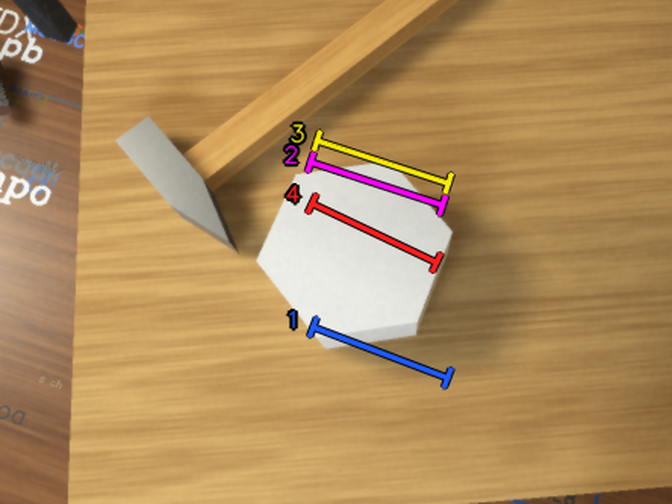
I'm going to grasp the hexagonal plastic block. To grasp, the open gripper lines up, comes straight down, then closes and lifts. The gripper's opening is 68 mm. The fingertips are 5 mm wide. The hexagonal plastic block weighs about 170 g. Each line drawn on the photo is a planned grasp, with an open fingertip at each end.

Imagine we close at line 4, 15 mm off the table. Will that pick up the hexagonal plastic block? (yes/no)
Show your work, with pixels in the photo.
Open fingertips: (312, 203) and (436, 262)
Way in: a finger hits the hexagonal plastic block at (300, 193).
Answer: no
